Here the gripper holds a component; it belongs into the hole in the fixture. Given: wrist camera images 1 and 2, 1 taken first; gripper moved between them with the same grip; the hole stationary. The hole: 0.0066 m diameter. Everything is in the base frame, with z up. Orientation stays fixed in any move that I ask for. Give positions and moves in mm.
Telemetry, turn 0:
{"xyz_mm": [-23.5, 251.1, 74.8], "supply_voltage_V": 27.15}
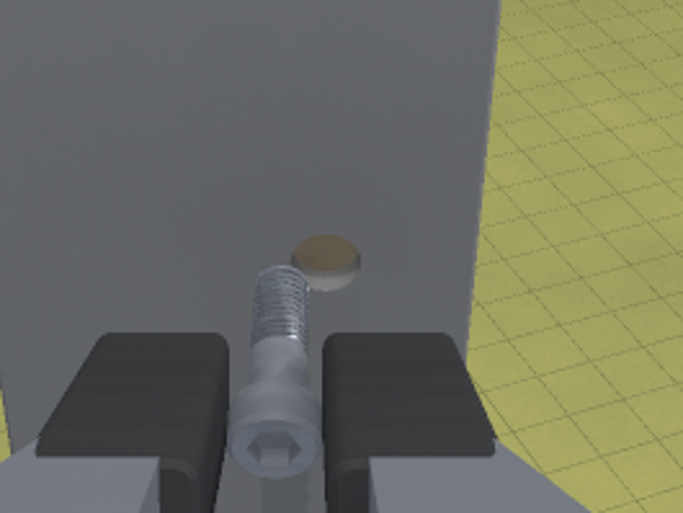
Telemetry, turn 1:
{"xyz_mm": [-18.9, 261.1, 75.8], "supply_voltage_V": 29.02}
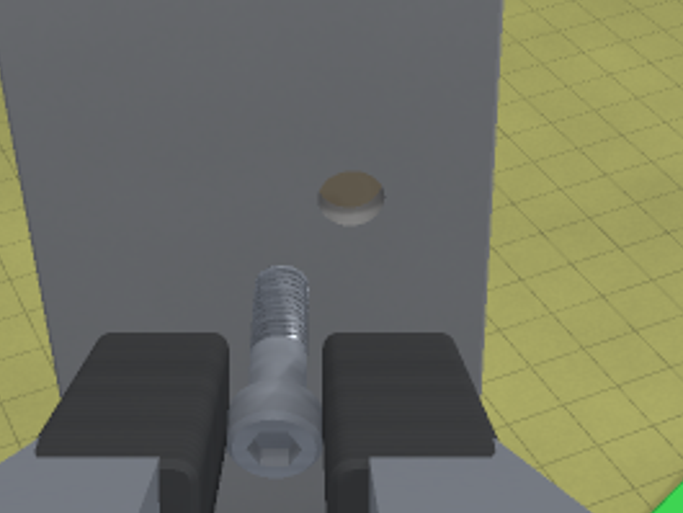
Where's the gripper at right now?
[-18.9, 261.1, 75.8]
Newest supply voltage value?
29.02 V
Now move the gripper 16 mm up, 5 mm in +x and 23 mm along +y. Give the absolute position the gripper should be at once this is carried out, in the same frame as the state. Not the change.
[-13.9, 284.1, 91.8]
